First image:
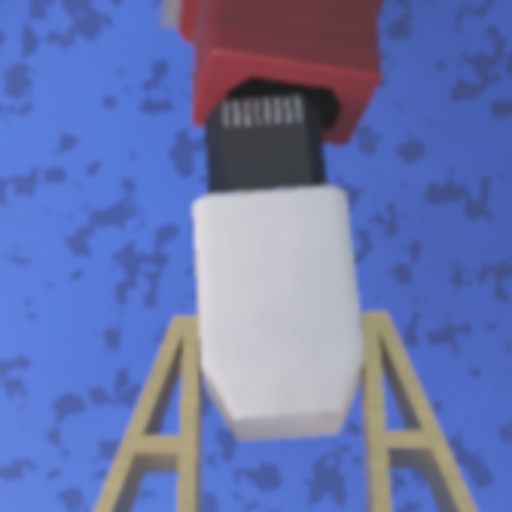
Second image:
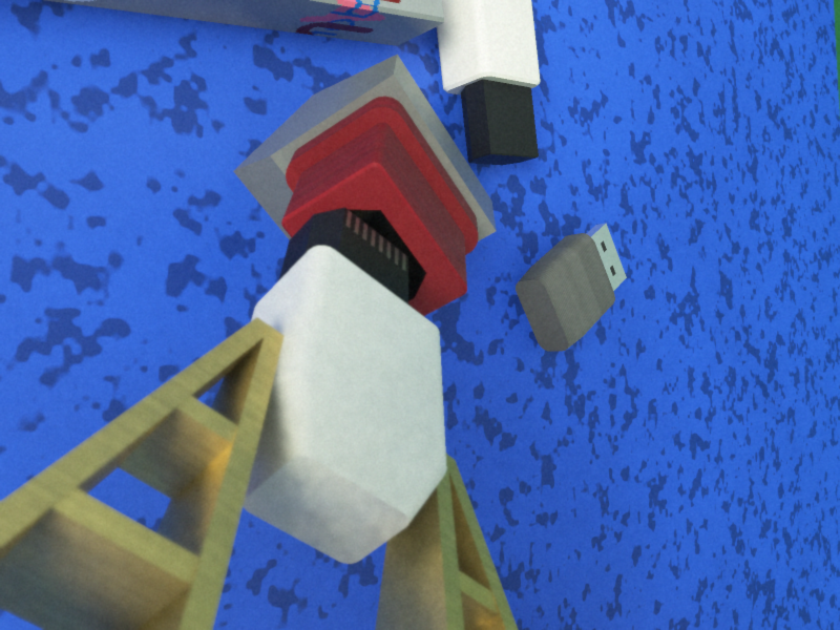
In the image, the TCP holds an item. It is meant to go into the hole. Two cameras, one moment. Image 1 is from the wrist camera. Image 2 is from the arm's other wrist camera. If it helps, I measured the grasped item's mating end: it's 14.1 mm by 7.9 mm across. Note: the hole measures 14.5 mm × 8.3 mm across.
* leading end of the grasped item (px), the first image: (261, 116)
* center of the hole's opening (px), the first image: (284, 103)
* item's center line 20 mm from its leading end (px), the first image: (274, 261)
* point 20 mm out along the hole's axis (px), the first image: (287, 246)
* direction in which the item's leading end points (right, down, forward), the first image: [-0.08, -0.91, 0.40]
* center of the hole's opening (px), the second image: (376, 258)
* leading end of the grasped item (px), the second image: (356, 252)
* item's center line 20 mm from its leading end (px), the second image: (344, 355)
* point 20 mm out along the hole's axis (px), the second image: (362, 351)
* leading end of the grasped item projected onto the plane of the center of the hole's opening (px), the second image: (357, 246)
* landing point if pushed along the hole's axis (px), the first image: (261, 105)
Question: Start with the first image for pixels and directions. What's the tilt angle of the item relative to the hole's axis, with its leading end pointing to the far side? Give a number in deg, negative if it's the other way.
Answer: -1.1
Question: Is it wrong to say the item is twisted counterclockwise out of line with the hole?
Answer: No
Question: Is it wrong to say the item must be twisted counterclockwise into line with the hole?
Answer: Yes
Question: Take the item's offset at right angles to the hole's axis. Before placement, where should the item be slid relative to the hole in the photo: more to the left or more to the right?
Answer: It should be slid more to the right.
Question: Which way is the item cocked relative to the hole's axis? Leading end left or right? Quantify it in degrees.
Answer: 3.6° left
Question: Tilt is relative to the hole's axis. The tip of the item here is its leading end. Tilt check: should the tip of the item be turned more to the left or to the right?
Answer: right
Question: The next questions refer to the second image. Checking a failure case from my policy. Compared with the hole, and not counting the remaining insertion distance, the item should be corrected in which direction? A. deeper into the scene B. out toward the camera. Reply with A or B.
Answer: A
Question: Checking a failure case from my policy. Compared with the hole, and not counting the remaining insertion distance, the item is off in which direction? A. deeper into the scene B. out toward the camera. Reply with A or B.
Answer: B
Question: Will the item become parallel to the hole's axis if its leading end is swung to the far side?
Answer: yes
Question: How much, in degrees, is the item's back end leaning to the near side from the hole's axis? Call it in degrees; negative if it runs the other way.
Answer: -2.9
